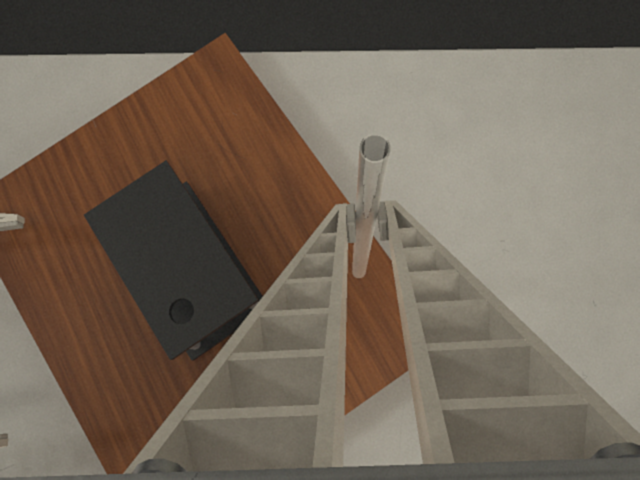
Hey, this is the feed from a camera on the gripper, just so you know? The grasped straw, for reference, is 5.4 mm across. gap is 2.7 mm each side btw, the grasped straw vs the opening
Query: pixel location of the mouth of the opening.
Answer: (181, 311)
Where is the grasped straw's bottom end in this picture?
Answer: (358, 271)
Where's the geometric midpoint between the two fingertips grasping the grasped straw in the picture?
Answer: (366, 211)
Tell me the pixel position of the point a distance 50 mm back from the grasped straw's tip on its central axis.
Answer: (362, 246)
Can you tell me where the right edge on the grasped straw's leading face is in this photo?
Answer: (365, 271)
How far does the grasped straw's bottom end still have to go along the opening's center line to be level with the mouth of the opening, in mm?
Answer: 7.8 mm
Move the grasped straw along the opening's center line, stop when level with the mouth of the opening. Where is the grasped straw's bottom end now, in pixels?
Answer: (359, 274)
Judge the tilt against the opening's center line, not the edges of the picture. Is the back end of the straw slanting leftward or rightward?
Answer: It slants rightward.
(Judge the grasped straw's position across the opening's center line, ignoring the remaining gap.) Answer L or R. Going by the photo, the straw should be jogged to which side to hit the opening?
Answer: L
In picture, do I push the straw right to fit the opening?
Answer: No
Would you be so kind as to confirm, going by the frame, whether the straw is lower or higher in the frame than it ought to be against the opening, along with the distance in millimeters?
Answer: Higher, 14.7 mm
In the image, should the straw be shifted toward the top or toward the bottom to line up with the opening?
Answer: Toward the bottom
